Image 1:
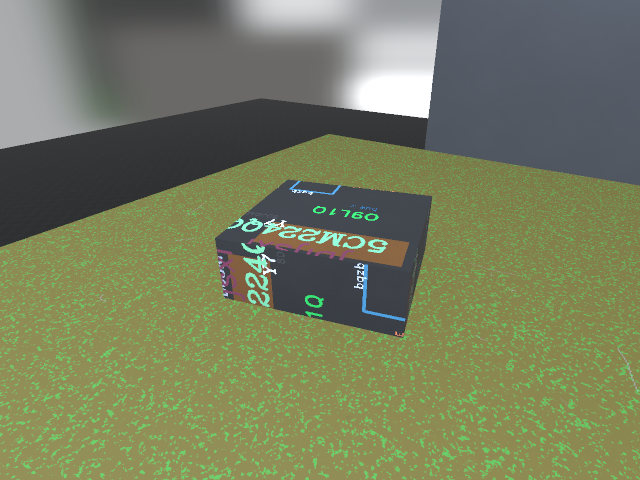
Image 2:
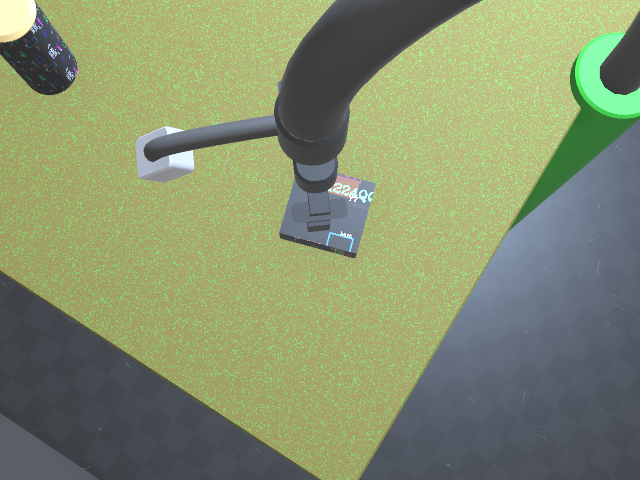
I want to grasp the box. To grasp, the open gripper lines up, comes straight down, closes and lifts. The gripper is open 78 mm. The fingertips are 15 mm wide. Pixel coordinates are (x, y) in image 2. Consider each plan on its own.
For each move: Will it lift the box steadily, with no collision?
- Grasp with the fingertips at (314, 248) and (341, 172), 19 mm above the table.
Yes.
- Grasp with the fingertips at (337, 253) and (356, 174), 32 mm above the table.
No.
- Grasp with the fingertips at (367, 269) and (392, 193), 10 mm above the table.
No.
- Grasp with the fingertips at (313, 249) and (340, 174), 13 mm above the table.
Yes.
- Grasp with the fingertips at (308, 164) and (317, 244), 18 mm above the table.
No.
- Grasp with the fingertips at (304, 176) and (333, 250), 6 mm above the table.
No.
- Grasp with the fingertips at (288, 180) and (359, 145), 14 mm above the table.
No.
